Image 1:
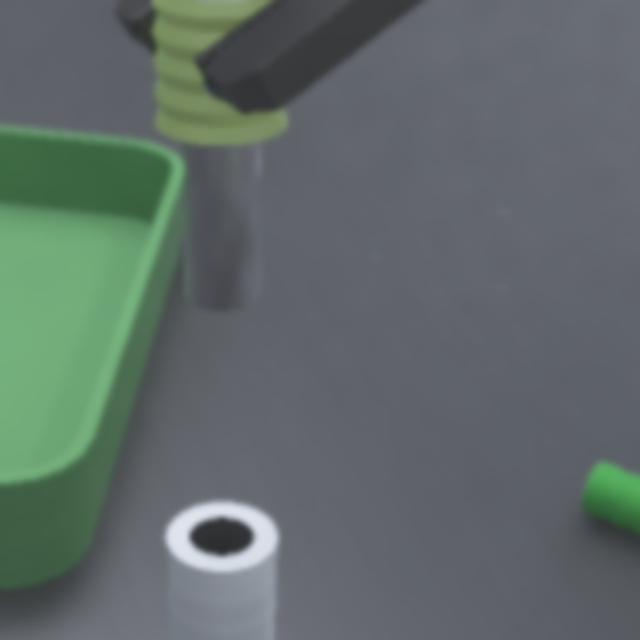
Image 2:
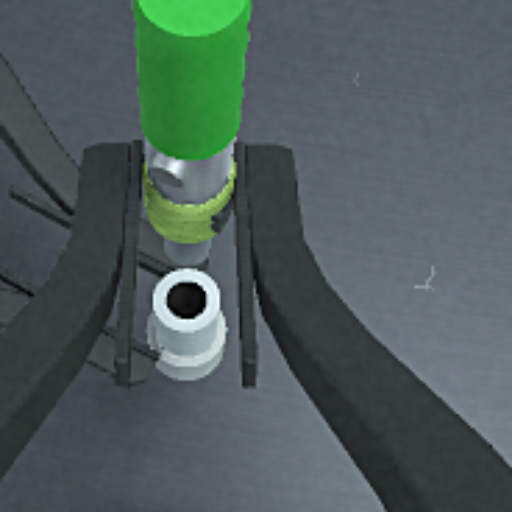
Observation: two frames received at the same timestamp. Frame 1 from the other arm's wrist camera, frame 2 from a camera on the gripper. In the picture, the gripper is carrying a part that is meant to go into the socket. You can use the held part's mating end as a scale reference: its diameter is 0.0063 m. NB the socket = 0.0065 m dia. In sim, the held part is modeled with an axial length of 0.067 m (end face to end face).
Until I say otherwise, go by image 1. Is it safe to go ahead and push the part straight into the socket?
Yes. It's lined up and straight, so slide it straight in.
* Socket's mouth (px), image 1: (222, 536)
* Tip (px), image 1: (221, 295)
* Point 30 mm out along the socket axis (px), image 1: (222, 258)
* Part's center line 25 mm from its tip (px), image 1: (221, 16)
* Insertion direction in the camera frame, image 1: [0.00, 0.91, 0.42]
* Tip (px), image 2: (187, 245)
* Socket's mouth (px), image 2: (186, 300)
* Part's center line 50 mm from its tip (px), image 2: (190, 78)
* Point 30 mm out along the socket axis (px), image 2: (187, 236)
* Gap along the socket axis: 26.4 mm
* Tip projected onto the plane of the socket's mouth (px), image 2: (187, 300)
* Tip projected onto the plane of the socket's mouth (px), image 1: (221, 535)
